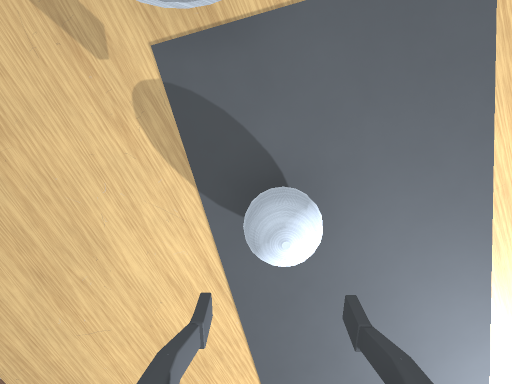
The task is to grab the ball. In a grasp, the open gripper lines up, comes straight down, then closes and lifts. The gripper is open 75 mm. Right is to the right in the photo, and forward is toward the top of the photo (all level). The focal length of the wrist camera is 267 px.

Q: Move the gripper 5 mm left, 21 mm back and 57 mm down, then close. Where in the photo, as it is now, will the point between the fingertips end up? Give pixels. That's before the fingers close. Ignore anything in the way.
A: (266, 276)

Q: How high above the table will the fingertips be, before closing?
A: 32 mm

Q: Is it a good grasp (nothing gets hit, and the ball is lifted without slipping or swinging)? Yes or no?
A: No

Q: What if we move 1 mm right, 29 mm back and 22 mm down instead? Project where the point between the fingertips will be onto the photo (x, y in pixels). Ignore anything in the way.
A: (276, 317)

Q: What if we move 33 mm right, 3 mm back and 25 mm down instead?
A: (326, 283)

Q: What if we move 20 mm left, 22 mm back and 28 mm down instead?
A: (245, 302)

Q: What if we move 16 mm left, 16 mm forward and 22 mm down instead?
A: (250, 259)
